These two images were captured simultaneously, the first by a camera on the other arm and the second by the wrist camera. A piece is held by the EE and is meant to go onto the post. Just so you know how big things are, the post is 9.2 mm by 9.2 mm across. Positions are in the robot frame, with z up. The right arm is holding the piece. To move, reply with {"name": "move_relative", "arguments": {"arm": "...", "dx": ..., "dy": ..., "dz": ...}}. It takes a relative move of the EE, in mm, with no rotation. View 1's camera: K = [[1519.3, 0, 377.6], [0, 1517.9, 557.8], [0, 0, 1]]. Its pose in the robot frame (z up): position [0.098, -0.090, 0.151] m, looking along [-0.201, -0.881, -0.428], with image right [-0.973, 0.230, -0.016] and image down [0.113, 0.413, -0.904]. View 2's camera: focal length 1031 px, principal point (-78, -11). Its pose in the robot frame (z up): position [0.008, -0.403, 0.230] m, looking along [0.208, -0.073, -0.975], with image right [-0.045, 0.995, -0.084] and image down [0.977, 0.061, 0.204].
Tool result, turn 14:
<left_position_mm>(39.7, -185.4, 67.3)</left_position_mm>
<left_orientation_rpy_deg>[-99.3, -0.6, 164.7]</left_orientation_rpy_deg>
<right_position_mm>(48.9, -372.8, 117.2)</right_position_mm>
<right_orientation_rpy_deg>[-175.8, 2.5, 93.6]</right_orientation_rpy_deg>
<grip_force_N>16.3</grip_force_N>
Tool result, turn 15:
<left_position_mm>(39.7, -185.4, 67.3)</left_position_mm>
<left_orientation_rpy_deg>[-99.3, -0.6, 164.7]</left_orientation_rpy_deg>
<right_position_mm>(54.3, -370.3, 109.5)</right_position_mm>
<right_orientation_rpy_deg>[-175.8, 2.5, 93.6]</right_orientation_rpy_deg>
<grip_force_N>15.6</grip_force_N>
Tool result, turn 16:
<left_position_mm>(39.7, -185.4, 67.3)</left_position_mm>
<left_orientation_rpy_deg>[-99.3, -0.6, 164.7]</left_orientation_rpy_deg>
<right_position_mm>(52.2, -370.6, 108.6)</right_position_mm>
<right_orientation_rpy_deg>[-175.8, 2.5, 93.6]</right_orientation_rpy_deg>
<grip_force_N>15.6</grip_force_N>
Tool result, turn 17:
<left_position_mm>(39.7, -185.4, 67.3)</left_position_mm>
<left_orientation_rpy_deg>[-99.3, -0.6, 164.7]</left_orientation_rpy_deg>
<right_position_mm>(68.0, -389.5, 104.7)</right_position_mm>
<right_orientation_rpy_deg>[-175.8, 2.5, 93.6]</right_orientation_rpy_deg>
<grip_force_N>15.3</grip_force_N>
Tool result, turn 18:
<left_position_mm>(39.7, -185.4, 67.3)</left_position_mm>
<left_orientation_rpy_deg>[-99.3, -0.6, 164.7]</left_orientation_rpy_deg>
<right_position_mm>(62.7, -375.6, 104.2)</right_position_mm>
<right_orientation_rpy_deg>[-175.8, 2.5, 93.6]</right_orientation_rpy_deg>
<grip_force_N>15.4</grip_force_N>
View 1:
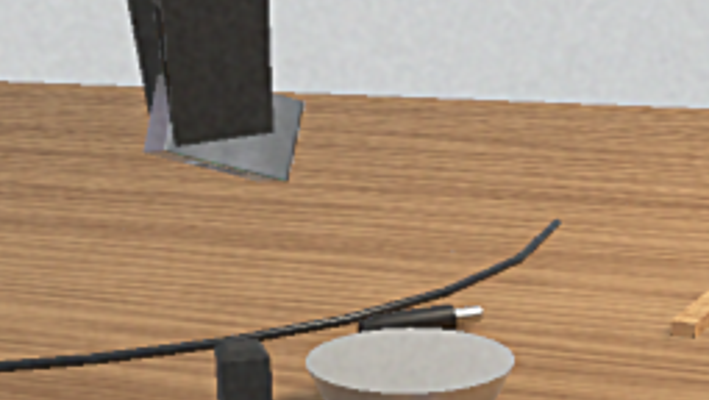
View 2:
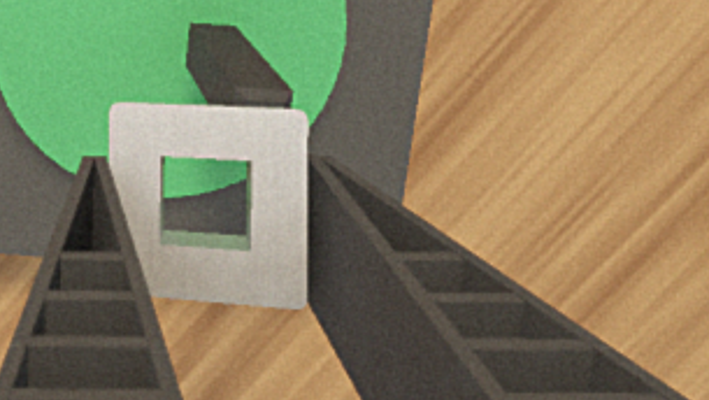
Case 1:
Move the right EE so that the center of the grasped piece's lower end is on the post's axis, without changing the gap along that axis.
{"name": "move_relative", "arguments": {"arm": "right", "dx": -1.3, "dy": 14.6, "dz": 0.0}}

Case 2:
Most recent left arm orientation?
[-99.3, -0.6, 164.7]

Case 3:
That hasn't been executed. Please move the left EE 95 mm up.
{"name": "move_relative", "arguments": {"arm": "left", "dx": 0.0, "dy": 0.0, "dz": 95.0}}
